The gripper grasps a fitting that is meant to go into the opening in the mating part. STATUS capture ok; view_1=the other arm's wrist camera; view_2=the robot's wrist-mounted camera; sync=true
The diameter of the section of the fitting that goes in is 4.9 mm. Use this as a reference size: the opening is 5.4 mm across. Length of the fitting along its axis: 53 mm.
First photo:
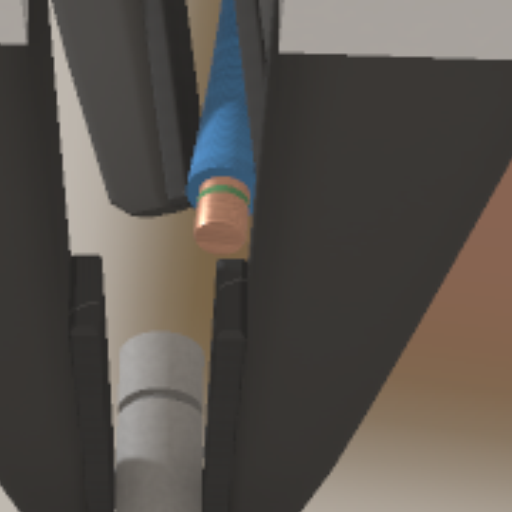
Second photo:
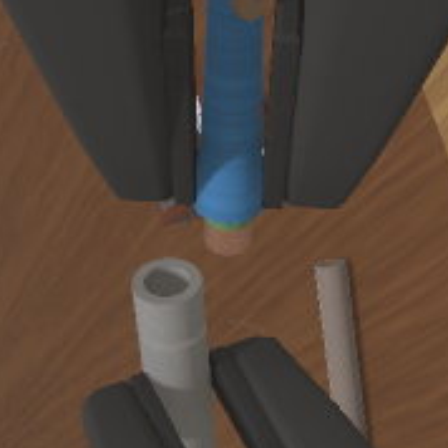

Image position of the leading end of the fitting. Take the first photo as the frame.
(219, 238)
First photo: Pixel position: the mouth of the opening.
(162, 356)
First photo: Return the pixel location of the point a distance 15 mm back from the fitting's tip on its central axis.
(235, 110)
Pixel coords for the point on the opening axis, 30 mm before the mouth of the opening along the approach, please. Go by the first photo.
(168, 99)
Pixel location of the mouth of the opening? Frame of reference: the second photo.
(167, 281)
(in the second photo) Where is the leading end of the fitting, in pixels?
(227, 242)
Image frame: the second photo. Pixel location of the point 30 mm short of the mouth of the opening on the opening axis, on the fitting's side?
(142, 50)
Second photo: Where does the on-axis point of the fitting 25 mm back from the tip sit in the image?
(234, 28)
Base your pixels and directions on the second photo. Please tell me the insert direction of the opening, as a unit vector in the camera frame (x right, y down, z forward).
[0.05, 0.67, 0.74]
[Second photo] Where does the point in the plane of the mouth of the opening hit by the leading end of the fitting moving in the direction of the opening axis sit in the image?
(231, 301)
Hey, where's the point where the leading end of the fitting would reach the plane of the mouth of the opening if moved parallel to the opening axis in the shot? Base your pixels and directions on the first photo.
(218, 317)
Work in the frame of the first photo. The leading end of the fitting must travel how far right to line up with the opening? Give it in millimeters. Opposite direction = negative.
-5.2
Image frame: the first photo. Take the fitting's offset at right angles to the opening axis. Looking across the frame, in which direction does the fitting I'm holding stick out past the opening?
To the right.
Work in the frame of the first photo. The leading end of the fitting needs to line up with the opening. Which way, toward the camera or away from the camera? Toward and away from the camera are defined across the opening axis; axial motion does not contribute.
away
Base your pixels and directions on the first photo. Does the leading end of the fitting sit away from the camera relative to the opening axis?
no
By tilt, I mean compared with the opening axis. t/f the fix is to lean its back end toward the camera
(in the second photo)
true
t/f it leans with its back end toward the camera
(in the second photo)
false
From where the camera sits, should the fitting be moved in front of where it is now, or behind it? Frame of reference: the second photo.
behind
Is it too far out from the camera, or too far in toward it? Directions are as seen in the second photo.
Too far in toward the camera, 4.4 mm.
